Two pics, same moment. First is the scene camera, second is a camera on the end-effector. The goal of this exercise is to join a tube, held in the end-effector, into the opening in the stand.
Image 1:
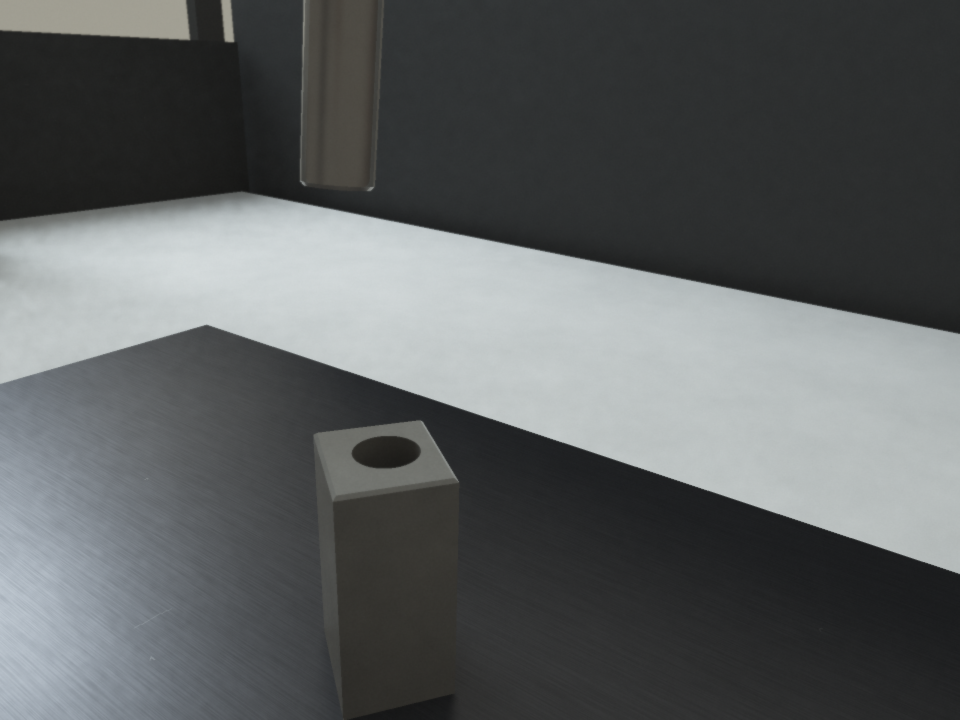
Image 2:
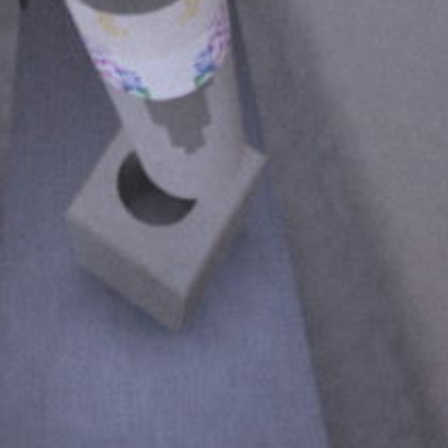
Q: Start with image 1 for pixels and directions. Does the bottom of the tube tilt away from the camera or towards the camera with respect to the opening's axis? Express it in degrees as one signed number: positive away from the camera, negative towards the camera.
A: -4
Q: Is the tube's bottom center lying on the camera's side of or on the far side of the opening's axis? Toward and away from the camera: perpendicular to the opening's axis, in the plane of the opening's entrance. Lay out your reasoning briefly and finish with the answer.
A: Image 1: bottom at (337, 187), opening at (386, 451)
Image 2: bottom at (191, 146), opening at (157, 183)
Let g be the gap along the axis, d the offset away from image 1's camera, and s the offset to the right in image 1
s ≈ -10.4 mm
In image 1 it looks 63.6 mm out along the axis: 0.88 g + 0.47 d + 0.01 s = 63.6
In image 2 it looks 6.4 mm out along the axis: 0.22 g - 0.73 d + 0.64 s = 6.4
Solving: g = 70.6 mm, d = 3.4 mm
So: Far side
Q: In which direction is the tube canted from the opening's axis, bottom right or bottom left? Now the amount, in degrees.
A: Left, 4°
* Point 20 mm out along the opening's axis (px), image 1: (385, 384)
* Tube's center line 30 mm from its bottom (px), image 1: (342, 54)
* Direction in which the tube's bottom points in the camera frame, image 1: [-0.09, 0.96, 0.28]
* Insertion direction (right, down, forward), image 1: [-0.03, 0.93, 0.36]
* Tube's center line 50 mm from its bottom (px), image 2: (162, 47)
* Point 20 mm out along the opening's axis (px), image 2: (158, 162)
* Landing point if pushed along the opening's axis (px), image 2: (182, 228)
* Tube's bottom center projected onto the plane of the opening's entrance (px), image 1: (347, 447)
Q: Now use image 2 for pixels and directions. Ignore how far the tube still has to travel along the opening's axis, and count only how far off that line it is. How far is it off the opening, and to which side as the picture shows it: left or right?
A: 4.8 mm to the right
